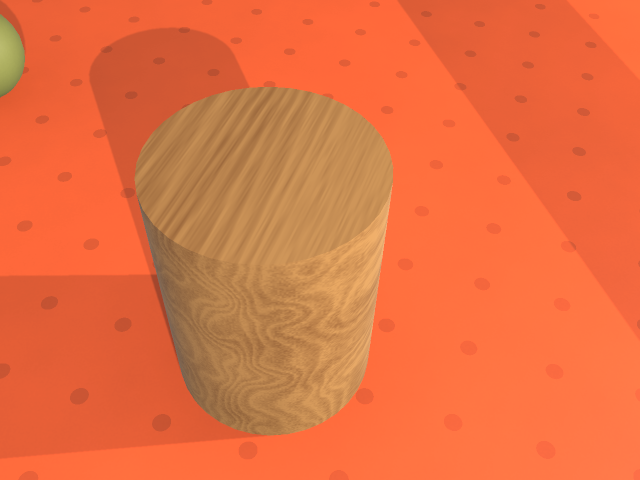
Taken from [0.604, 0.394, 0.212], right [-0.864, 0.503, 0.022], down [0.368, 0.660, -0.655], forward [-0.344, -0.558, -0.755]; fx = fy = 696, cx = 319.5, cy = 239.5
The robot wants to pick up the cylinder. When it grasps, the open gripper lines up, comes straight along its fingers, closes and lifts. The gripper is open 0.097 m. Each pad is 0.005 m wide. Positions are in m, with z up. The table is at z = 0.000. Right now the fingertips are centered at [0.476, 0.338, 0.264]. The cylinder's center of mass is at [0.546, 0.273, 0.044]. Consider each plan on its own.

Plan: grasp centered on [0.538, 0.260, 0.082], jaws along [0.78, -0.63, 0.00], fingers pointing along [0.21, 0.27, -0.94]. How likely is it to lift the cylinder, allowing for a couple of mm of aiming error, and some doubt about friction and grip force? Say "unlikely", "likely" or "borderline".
borderline

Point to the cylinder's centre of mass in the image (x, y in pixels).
[270, 270]

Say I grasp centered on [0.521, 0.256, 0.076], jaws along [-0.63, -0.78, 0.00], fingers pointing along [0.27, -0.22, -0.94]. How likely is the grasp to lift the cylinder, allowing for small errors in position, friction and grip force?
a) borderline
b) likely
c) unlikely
c

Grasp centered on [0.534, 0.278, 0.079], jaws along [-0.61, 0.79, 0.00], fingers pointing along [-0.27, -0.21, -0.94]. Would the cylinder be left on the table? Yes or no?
No

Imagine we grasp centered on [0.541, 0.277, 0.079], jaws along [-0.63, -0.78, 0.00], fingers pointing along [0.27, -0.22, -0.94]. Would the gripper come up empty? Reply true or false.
false

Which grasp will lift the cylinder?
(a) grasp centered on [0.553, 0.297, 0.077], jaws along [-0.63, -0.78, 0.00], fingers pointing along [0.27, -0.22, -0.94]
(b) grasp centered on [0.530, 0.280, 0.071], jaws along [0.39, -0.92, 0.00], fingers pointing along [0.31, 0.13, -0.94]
(b)

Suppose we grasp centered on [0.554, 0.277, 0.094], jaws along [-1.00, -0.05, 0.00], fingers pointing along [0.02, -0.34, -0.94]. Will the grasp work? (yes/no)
no

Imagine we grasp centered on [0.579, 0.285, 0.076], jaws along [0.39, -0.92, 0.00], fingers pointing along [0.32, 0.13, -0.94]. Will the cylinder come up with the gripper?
No

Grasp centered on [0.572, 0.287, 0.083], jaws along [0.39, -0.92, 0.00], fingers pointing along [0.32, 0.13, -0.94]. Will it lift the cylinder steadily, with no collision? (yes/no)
no

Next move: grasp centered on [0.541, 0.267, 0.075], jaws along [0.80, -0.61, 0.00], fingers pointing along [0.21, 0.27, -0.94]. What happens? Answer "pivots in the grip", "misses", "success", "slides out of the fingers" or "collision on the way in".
success

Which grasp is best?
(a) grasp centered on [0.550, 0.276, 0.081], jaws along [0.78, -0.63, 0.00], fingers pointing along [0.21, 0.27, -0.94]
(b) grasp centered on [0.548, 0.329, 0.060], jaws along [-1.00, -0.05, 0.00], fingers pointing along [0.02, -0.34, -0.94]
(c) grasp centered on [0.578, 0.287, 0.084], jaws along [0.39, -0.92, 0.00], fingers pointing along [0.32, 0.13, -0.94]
(a)

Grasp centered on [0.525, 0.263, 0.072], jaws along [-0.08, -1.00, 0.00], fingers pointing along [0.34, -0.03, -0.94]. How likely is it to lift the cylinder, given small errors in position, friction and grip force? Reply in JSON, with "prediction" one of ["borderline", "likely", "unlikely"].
{"prediction": "unlikely"}
